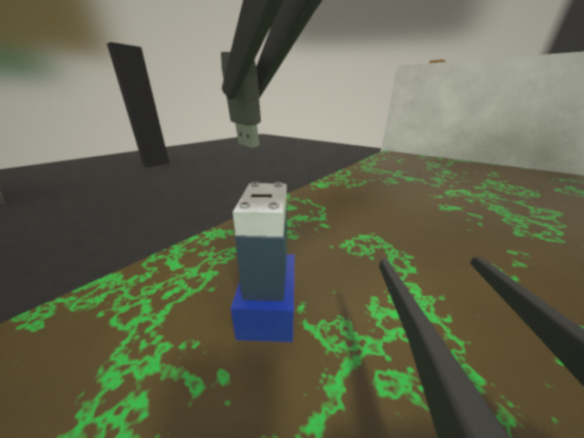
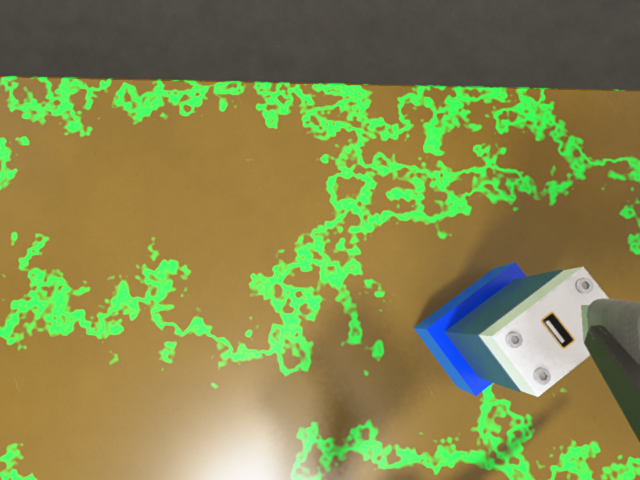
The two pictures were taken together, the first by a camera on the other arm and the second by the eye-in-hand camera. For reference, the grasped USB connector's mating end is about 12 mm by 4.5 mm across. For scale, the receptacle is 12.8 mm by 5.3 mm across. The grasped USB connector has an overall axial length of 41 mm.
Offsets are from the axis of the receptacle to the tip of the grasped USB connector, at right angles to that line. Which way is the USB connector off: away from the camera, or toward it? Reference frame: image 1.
toward

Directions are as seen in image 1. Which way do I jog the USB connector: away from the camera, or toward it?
away

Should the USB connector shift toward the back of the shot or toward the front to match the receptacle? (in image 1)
Toward the back

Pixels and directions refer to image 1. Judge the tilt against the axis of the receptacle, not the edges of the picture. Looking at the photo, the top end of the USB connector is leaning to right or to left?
left

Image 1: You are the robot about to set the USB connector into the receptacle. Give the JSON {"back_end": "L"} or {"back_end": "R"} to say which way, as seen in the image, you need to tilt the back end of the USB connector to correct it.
{"back_end": "R"}

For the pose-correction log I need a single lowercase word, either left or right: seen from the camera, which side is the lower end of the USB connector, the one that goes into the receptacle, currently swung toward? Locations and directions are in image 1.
right

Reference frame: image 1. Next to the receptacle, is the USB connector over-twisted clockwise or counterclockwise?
clockwise

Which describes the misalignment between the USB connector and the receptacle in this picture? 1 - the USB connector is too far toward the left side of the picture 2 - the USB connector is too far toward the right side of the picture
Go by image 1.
1

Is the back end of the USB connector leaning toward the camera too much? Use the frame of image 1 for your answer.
Yes
